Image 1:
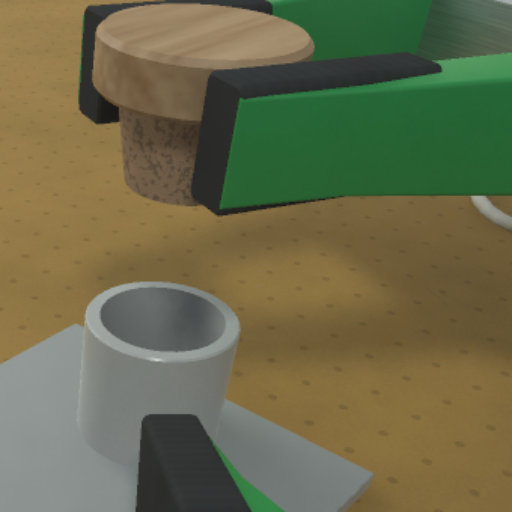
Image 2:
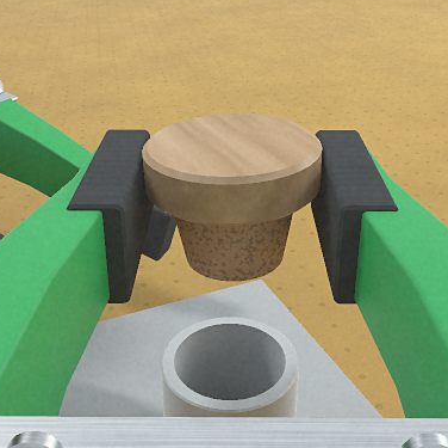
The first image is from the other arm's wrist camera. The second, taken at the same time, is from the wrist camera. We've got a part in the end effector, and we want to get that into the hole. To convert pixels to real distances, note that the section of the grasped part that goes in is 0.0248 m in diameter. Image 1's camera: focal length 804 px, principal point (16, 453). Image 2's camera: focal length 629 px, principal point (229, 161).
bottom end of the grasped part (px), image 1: (180, 181)
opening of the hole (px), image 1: (162, 317)
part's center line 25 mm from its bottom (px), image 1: (204, 30)
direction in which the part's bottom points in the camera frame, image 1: [-0.02, 0.74, 0.67]
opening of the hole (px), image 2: (229, 358)
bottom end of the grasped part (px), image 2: (234, 253)
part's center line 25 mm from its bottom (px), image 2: (231, 142)
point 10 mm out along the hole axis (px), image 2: (229, 322)
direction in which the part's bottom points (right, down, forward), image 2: [0.03, 0.92, 0.39]
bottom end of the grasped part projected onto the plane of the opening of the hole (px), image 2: (234, 359)
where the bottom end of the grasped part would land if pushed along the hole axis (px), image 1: (160, 315)

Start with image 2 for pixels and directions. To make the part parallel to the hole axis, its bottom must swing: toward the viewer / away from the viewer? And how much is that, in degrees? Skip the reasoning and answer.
0°

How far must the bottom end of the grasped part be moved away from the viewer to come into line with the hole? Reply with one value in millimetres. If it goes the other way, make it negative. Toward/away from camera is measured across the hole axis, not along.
+0.1

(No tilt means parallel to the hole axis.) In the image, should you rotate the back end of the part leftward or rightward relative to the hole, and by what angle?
Rightward, 2°

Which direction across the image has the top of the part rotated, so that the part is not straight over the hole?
Left

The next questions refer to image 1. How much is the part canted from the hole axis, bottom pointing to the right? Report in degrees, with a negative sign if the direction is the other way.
-1

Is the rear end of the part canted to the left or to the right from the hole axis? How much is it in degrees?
right, 1°

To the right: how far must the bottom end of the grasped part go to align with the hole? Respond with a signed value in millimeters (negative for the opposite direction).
+0.4
